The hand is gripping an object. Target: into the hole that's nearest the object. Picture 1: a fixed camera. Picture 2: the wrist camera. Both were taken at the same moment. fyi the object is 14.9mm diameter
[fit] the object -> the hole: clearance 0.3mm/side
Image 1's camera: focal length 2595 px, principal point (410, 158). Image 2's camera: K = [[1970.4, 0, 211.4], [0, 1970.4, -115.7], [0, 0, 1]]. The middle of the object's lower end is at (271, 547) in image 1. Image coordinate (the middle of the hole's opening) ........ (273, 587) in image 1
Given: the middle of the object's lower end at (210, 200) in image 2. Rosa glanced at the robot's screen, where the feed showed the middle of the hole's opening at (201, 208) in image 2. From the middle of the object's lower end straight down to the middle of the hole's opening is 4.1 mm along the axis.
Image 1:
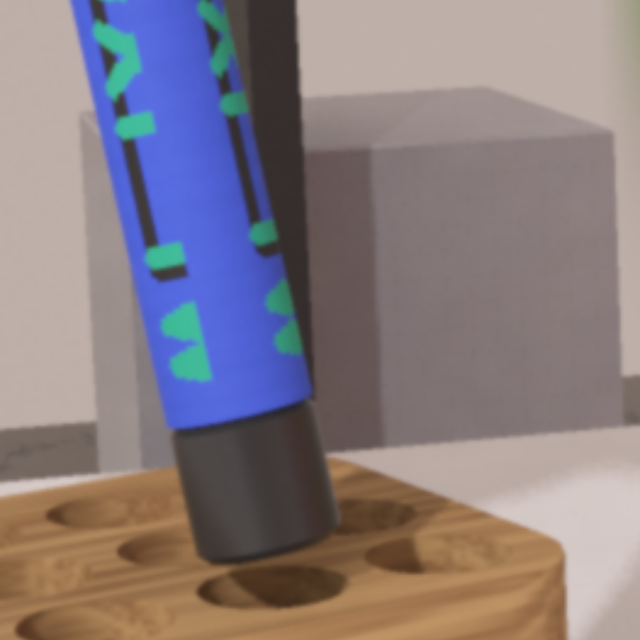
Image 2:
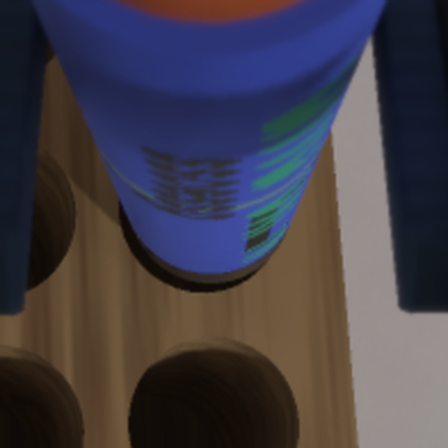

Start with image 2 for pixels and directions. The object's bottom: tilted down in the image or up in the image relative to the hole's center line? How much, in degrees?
7 degrees up
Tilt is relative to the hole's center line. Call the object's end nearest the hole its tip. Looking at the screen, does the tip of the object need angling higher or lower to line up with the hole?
Lower
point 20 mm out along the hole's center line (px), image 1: (263, 391)
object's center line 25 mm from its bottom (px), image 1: (215, 304)
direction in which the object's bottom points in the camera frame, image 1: [0.22, 0.98, 0.02]
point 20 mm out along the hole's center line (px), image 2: (240, 158)
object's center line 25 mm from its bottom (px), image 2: (210, 168)
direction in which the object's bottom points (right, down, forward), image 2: [0.00, 0.26, 0.97]
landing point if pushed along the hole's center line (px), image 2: (203, 210)
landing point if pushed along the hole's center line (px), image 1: (273, 587)
